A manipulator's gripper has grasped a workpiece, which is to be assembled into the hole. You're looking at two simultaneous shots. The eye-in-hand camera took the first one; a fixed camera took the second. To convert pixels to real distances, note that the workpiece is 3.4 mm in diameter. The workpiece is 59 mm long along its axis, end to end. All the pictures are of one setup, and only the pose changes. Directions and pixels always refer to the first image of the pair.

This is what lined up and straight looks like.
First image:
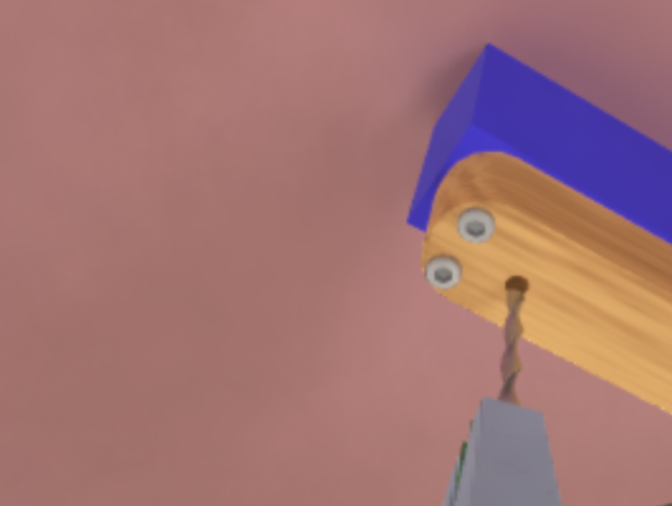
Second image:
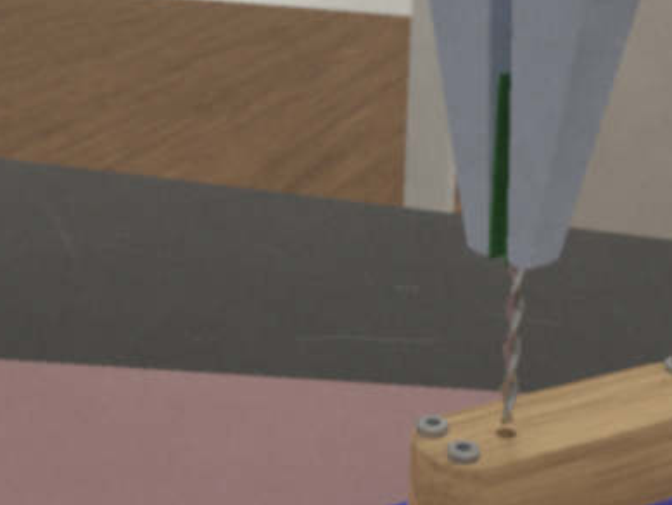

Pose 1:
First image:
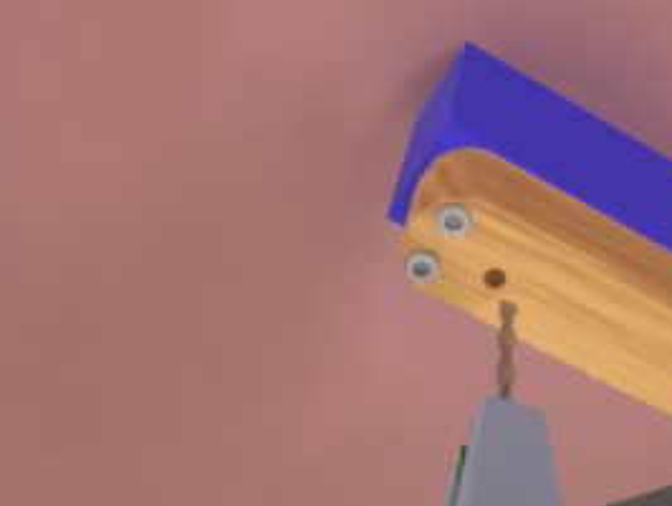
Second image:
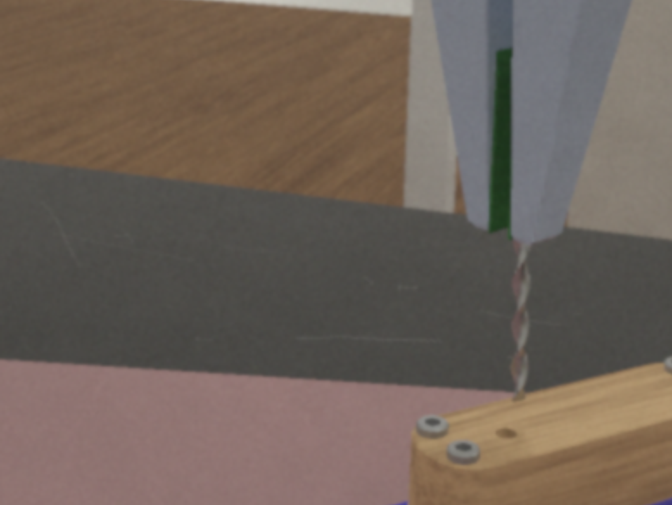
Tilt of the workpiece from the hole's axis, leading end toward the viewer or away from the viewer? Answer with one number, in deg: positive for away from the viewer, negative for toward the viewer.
3
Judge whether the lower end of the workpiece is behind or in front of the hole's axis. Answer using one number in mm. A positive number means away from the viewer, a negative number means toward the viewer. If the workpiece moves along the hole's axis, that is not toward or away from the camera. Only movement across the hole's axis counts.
0.8
